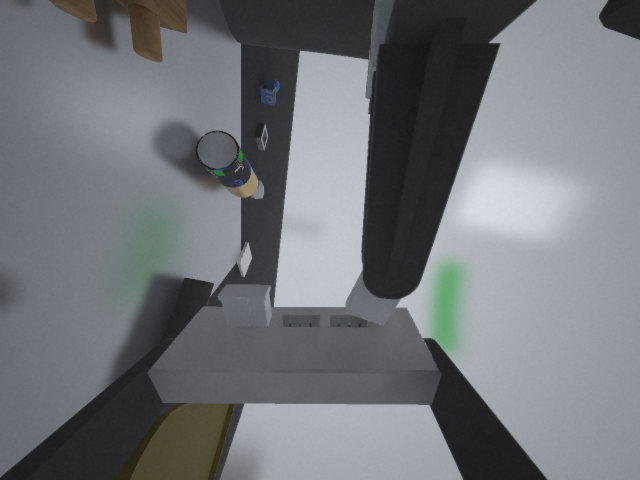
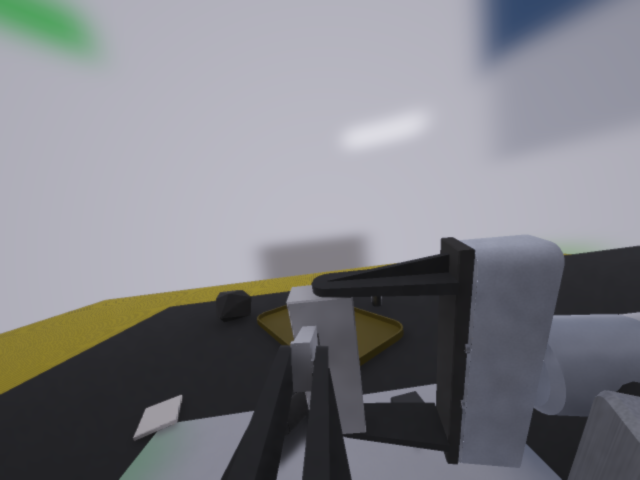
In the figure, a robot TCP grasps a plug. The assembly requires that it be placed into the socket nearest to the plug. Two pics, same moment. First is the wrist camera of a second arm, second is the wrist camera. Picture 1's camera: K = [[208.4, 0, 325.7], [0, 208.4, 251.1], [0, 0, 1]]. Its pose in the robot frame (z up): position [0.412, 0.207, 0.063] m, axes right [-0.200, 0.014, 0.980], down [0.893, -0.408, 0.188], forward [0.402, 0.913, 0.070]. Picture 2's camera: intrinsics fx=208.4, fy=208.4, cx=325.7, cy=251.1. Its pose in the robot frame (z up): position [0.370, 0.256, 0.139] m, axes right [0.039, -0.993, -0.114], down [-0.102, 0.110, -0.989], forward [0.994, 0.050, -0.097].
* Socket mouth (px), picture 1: (349, 320)
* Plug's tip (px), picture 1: (363, 314)
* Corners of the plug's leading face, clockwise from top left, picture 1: (345, 302), (379, 314), (383, 326), (345, 313)
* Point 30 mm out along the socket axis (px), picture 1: (353, 252)
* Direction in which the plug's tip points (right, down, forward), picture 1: [-0.36, 0.85, 0.38]
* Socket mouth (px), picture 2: (313, 347)
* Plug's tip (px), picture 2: (310, 342)
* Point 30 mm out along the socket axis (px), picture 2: (307, 408)
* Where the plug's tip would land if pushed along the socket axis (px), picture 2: (311, 338)
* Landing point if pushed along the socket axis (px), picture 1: (363, 320)

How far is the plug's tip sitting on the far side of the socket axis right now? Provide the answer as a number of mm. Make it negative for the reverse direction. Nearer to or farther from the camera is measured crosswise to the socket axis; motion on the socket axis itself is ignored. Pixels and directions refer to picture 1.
1.3

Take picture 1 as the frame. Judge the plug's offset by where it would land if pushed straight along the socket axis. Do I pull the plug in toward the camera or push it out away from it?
Pull it in toward the camera, 1.3 mm.

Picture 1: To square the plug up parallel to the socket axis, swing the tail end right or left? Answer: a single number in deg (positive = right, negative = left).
-21

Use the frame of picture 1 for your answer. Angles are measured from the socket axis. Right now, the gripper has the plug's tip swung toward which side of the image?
Left

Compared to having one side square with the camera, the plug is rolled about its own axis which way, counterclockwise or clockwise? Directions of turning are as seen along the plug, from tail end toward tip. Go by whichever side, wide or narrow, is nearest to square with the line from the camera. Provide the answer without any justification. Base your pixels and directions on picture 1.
Counterclockwise

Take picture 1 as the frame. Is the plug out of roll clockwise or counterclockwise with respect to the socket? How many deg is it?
Clockwise, 2 degrees

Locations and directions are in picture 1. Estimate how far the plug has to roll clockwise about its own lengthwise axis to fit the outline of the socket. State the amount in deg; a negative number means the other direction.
-2

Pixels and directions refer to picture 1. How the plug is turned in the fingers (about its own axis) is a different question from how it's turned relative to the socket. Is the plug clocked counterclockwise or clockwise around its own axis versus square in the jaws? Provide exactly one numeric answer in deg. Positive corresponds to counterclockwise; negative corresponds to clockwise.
5
